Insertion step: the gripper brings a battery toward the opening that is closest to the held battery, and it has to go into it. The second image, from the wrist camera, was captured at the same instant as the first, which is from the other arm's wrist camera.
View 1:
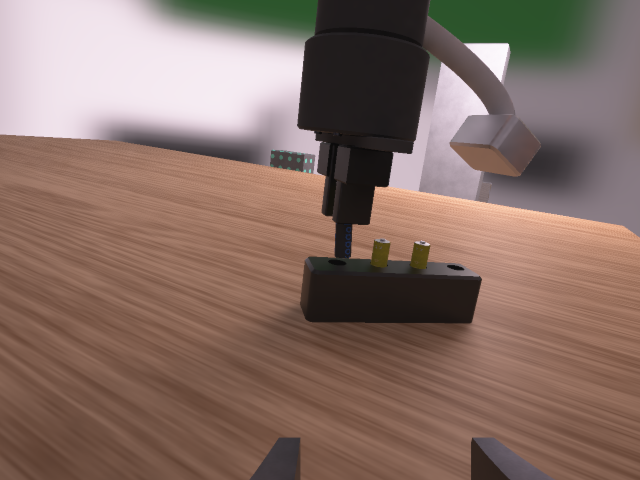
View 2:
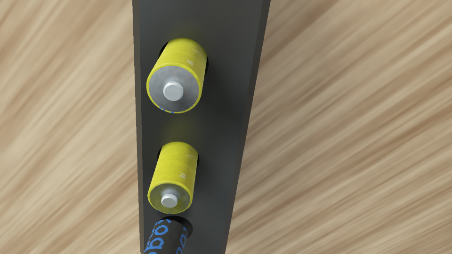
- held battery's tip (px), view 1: (342,256)
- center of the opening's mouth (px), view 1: (337,262)
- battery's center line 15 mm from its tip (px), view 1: (343,233)
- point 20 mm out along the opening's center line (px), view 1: (341,231)
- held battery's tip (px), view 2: (171,230)
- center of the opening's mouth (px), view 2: (174,228)
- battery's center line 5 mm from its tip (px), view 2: (166,244)
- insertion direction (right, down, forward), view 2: [0.00, -0.50, 0.86]
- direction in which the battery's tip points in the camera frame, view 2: [0.13, -0.54, 0.83]
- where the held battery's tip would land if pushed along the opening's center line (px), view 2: (172,221)
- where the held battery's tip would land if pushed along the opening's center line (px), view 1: (342,262)
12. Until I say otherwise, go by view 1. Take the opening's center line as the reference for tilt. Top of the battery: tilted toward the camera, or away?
Away
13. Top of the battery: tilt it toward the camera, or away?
Toward
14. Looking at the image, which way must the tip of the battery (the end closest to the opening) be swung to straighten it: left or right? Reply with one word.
left
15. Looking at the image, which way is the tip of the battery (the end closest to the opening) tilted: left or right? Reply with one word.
right
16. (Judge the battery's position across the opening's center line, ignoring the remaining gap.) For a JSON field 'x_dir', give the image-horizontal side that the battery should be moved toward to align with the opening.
left
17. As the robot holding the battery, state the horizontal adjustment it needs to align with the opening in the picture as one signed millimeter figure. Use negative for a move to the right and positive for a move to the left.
+3 mm
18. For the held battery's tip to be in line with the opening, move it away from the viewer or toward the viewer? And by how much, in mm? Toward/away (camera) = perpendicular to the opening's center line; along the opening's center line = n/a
toward, 2 mm
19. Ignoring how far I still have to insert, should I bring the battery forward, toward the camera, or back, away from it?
I should bring it forward.
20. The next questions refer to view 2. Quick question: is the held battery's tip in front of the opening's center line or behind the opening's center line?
in front
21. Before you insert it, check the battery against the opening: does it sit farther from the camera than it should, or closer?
Closer
